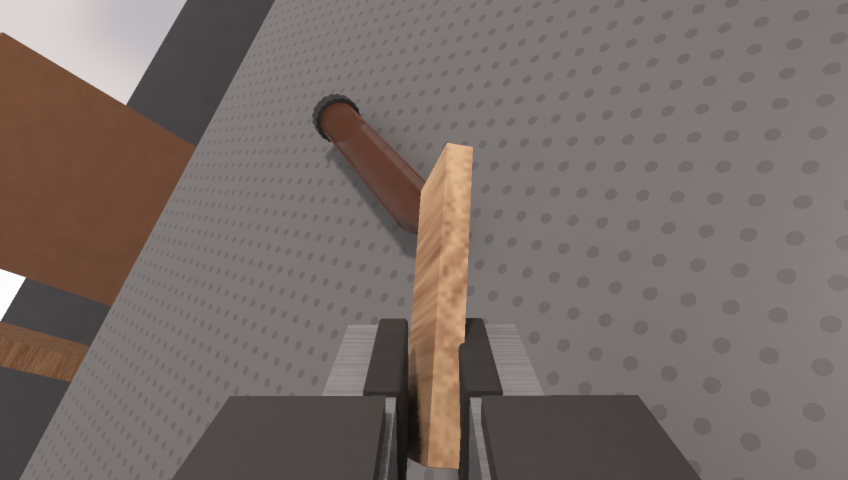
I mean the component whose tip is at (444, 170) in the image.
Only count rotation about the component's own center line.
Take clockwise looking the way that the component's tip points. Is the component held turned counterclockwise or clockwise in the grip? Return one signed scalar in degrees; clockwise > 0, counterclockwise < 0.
12.8
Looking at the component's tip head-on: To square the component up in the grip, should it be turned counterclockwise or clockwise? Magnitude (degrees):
clockwise, 12.8°
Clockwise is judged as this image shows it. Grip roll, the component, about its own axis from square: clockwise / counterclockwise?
clockwise
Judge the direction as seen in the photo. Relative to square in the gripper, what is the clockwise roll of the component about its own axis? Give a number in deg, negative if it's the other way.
12.8
